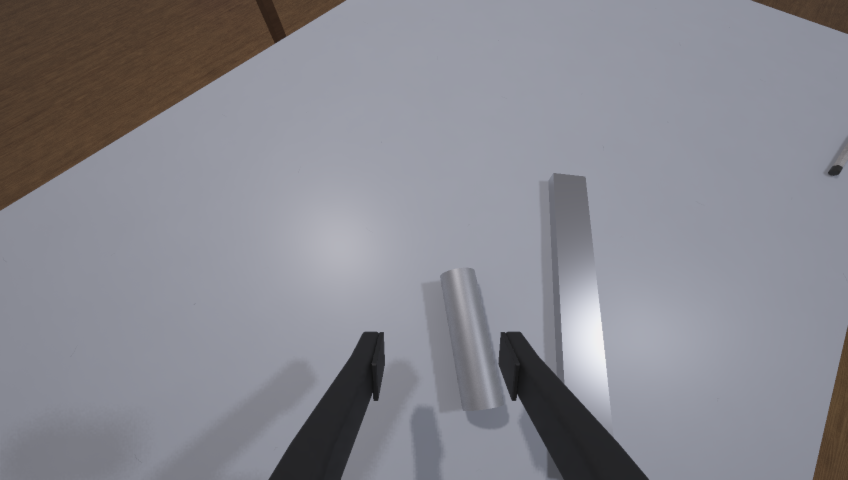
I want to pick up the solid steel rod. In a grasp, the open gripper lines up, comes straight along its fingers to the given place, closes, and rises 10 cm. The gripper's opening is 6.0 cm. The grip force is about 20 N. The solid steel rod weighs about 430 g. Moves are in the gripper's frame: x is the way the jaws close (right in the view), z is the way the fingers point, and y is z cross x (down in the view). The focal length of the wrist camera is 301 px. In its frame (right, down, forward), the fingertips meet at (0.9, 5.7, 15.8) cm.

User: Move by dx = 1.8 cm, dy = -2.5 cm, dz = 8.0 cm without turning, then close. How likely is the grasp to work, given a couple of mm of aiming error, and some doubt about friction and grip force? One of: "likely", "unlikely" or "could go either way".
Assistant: unlikely

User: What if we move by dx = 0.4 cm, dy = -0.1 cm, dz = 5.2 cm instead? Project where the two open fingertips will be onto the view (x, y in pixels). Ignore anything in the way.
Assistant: (399, 301) and (486, 301)

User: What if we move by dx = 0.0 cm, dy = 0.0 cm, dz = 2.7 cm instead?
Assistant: (390, 320) and (488, 320)
